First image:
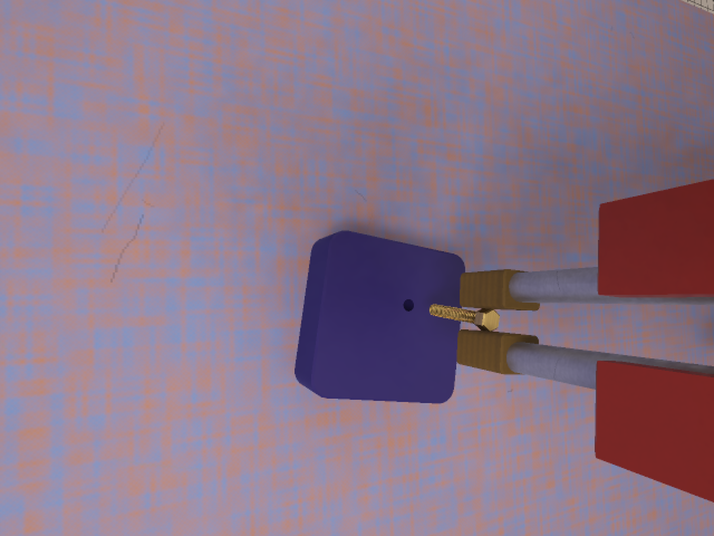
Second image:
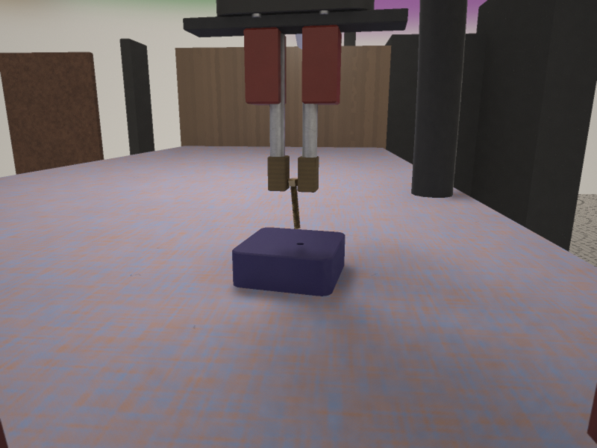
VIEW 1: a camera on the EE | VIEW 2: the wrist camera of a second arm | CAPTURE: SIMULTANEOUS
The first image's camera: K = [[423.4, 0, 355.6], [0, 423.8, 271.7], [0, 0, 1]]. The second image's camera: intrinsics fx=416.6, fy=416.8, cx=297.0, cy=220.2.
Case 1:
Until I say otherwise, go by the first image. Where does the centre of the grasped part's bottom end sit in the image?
(433, 309)

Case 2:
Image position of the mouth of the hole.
(408, 305)

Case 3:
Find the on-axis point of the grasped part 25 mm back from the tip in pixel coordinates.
(483, 318)

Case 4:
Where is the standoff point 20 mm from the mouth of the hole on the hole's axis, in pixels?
(440, 306)

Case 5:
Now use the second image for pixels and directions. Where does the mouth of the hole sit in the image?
(300, 243)

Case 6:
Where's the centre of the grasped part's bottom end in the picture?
(297, 228)

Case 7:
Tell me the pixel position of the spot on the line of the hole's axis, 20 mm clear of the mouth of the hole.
(300, 210)

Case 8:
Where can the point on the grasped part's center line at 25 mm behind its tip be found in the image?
(293, 185)

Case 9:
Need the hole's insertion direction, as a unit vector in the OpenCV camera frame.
[0.00, 0.97, 0.23]

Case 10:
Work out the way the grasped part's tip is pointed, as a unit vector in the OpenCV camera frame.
[0.08, 0.97, 0.25]

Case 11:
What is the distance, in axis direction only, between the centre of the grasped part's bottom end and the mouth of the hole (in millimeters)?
10.4 mm

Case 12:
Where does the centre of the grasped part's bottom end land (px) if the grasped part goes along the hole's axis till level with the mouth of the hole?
(297, 245)

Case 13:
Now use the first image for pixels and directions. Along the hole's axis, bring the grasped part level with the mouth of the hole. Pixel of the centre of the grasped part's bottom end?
(417, 308)

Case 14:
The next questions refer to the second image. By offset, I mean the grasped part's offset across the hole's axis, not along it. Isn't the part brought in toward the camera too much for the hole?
Yes

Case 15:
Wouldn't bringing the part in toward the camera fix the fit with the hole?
No

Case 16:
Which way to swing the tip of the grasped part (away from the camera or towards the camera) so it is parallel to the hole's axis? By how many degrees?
towards, 1 deg

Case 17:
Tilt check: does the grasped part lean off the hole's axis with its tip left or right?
right
